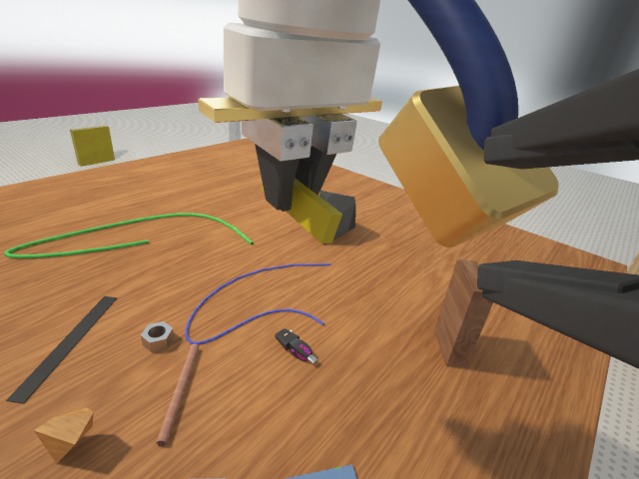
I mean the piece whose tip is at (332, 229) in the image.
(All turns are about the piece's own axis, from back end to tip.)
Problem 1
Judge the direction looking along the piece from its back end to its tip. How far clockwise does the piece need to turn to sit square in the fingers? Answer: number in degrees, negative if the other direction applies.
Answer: 12
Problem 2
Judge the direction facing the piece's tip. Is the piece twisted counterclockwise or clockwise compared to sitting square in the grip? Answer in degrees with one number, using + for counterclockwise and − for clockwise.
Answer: -12
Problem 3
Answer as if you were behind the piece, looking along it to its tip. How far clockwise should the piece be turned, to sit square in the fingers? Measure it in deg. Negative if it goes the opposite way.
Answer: 12
